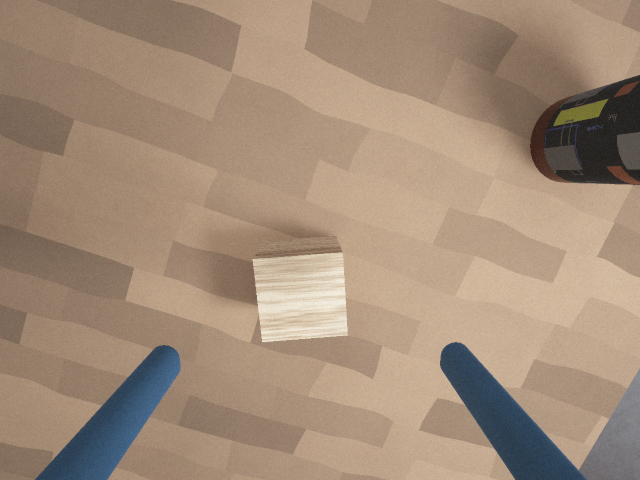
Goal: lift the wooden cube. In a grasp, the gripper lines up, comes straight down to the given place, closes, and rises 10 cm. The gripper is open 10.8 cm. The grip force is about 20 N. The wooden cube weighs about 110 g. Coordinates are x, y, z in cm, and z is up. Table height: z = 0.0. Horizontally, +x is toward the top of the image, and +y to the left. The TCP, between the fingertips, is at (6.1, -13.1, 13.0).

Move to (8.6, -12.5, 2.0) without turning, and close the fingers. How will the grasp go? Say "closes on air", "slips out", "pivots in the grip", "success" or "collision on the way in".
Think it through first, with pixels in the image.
Open fingertips: (229, 244) and (375, 244)
Their height above the table: 2.0 cm
Way in: clear.
The fingers overlap it by 3.7 cm from their tips.
Width at the pads: 5.6 cm
Once gripped, the pads press on it head-on.
Weight: about 110 g
Center of mass: (302, 283), 2.7 cm horizontally from the middle of where it's gripped
The pads can hold that.
Answer: success

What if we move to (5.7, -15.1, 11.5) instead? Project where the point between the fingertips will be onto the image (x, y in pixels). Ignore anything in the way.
(352, 348)

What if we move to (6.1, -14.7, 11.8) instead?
(345, 342)
